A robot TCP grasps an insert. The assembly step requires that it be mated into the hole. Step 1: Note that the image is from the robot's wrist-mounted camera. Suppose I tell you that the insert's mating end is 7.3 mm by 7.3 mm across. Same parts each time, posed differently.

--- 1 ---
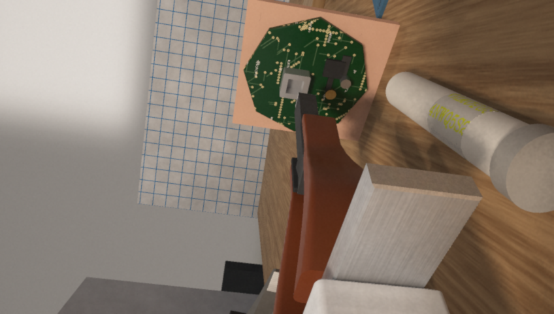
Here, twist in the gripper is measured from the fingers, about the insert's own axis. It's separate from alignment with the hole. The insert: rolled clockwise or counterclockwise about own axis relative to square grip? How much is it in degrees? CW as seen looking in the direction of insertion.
0.0 degrees
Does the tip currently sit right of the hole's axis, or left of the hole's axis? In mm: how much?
right, 4 mm
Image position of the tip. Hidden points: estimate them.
(304, 97)
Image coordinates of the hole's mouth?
(294, 87)
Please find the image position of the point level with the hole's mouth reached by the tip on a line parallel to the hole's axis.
(302, 76)

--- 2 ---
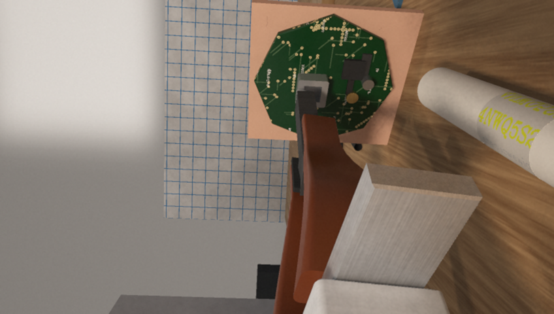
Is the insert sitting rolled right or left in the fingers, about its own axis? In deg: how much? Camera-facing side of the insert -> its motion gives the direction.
left, 5.6 degrees
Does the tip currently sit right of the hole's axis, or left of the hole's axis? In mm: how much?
left, 4 mm
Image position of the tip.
(303, 94)
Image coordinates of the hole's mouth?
(312, 94)
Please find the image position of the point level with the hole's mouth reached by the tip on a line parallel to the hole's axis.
(303, 94)

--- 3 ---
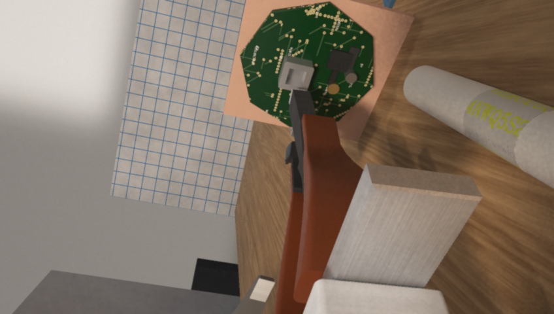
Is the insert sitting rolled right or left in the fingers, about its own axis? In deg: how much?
0.0 degrees
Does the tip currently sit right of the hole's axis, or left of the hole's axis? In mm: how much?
0 mm
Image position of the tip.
(297, 93)
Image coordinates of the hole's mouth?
(295, 78)
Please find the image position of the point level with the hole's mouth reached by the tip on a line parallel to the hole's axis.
(296, 87)
